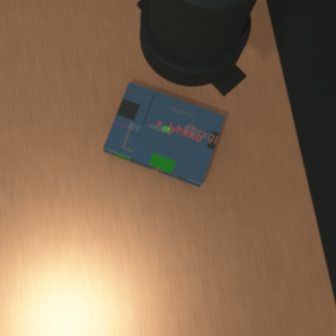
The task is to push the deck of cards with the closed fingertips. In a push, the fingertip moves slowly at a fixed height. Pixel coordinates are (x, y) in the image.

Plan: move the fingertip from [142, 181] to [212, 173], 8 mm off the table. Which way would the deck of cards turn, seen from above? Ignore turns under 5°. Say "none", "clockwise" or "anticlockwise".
anticlockwise
